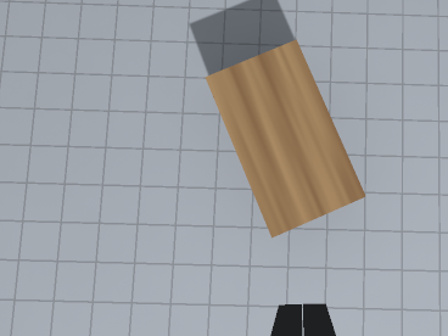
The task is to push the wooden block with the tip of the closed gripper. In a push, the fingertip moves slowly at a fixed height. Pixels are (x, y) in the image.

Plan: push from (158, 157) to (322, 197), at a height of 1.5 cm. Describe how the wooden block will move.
It slides, and turns counterclockwise by about 35° (seen from above).

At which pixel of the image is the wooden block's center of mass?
(285, 139)

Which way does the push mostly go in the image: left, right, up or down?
right
